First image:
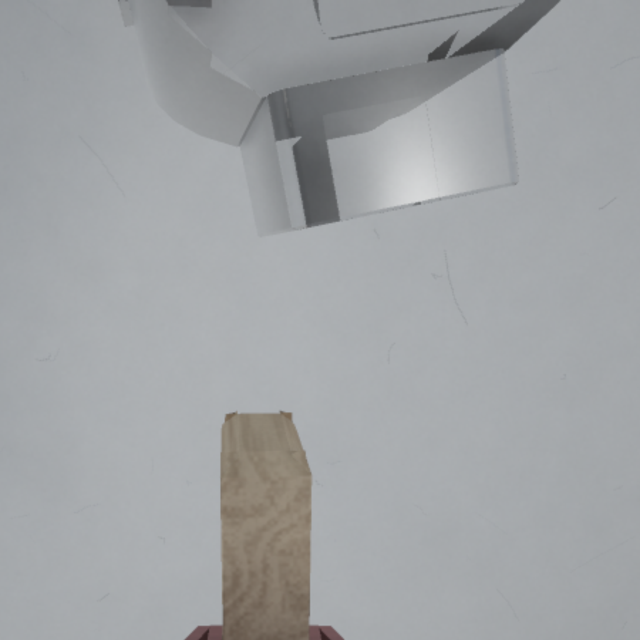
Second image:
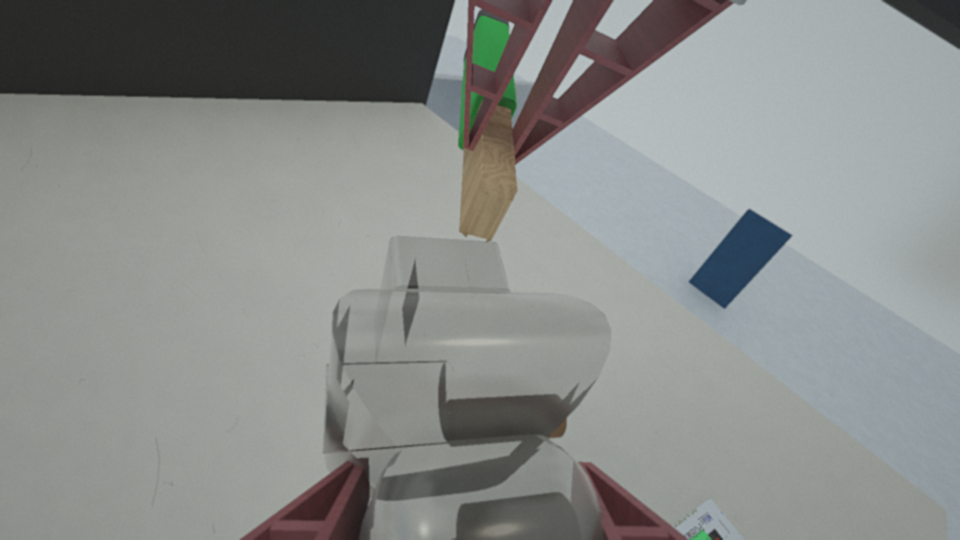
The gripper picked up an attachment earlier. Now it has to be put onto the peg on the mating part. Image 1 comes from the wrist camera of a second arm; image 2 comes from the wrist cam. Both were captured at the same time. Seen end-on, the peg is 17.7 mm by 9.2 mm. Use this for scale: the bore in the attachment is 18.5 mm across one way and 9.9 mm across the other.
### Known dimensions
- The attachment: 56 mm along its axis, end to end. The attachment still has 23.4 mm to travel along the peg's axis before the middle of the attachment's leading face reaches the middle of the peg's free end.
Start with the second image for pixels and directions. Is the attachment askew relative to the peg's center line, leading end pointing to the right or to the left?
left
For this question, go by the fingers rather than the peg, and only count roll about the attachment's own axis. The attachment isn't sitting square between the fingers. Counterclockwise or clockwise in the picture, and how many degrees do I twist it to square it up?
Counterclockwise, 15°
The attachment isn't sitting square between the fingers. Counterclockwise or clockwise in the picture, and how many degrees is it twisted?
Clockwise, 15°
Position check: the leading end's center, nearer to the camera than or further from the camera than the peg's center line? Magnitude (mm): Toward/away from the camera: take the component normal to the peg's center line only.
1 mm nearer
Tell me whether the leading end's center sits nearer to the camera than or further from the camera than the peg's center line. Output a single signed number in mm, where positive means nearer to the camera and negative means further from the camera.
1
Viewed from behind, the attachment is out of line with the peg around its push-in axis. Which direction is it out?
Counterclockwise
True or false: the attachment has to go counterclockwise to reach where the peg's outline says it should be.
False.
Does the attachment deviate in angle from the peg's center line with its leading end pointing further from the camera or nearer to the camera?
nearer
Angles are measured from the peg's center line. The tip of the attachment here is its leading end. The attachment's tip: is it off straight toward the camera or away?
Toward, by 5°.
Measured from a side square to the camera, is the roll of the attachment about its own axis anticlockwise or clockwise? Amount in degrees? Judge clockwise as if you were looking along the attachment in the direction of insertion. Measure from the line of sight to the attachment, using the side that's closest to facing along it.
16 degrees clockwise
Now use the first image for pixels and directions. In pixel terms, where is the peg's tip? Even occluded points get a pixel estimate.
(261, 430)
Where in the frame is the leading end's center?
(365, 215)
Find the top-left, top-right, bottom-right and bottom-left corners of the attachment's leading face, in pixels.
(256, 238), (410, 206), (526, 182), (295, 230)
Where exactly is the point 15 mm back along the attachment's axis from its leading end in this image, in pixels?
(341, 70)
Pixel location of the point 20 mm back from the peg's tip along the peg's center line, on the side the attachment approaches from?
(261, 248)
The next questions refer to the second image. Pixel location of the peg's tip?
(487, 217)
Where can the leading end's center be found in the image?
(431, 285)
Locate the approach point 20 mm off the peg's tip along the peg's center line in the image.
(487, 278)
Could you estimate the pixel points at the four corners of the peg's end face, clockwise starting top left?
(483, 187), (515, 196), (490, 244), (460, 236)
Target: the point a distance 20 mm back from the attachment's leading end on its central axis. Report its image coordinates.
(443, 373)
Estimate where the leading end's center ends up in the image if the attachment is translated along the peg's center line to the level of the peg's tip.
(439, 212)
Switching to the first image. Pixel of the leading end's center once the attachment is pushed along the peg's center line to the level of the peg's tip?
(358, 422)
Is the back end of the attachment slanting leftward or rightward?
It slants leftward.
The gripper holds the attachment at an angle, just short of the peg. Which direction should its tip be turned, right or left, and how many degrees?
Left, 11 degrees
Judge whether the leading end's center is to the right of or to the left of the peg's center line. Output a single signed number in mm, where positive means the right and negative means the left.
11
